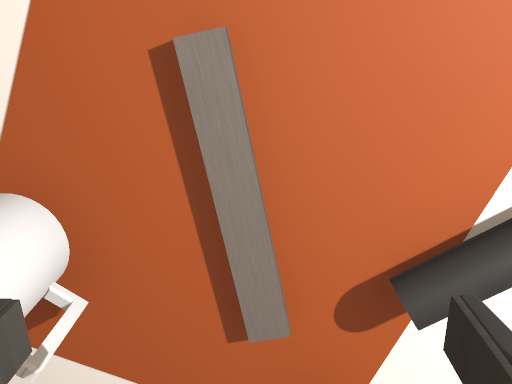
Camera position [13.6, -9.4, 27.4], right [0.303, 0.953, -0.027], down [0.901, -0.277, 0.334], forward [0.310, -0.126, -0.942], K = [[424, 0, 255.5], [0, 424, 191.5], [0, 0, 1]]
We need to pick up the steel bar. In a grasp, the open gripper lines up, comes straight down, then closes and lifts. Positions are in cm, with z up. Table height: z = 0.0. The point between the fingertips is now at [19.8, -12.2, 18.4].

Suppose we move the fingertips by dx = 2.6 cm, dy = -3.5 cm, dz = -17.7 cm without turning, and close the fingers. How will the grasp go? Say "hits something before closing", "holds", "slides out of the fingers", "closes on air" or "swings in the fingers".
holds
